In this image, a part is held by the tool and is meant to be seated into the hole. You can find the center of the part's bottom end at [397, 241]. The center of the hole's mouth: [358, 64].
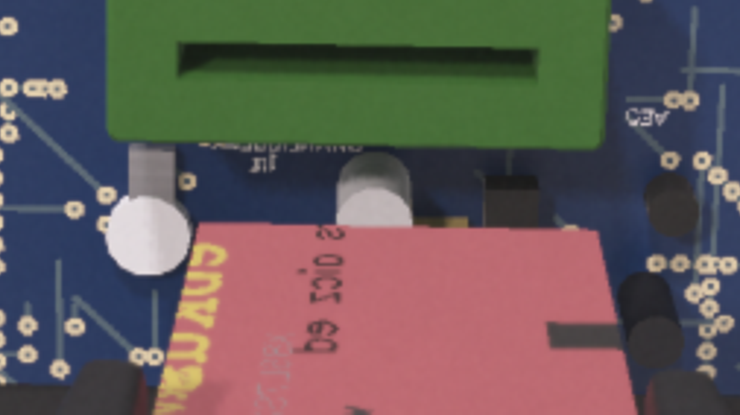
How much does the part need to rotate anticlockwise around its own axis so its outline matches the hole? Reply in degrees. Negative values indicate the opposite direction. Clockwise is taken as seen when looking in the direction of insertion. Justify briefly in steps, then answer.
Across its leading end, its midline runs from [199, 238] to [596, 245]
Matched to the hole, that would run from [199, 236] to [595, 247]
So it's rolled about 1° anticlockwise
=> -1

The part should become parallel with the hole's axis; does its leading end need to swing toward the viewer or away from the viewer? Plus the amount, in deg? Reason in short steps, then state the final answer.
If it were straight, the part would be seen about 28° from end-on
It's seen about 25° from end-on
Its rear end leans 28 - 25 = 3° toward the viewer, so its leading end points away from the viewer
=> toward, 3°

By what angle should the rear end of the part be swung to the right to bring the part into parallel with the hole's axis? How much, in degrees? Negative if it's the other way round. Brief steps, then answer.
Leading end at [397, 241]
10 mm back along its center line: [396, 321]
If it were straight, that would be at [400, 331]
The difference has a component of 3.5 px to the left
At about 18.01 px/mm, that's 3.5 / 18.01 = 0.2 mm
Its rear end leans asin(0.2 / 10) = 1° that way, so its leading end points to the right
=> +1

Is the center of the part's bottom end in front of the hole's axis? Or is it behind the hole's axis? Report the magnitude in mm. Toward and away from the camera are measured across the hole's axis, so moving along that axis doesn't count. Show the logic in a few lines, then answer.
Leading end at [397, 241], hole at [358, 64]
Gap along the axis ≈ 16.1 mm
Pushed straight in, it lands at [394, 124]
Its miss has a component of 61.1 px away from the viewer
Scale that way ≈ 13.68 px/mm
Offset = 61.1 / 13.68 = 4.5 mm
=> behind, 4.5 mm
